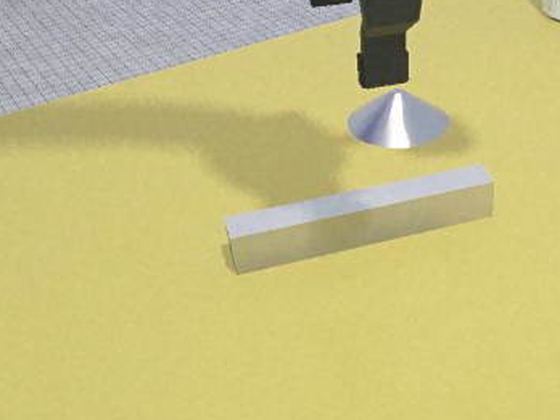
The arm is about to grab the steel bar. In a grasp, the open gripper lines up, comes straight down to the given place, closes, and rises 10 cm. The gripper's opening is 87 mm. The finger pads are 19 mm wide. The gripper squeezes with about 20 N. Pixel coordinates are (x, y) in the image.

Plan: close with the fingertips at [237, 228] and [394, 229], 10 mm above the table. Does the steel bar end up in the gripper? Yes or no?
No
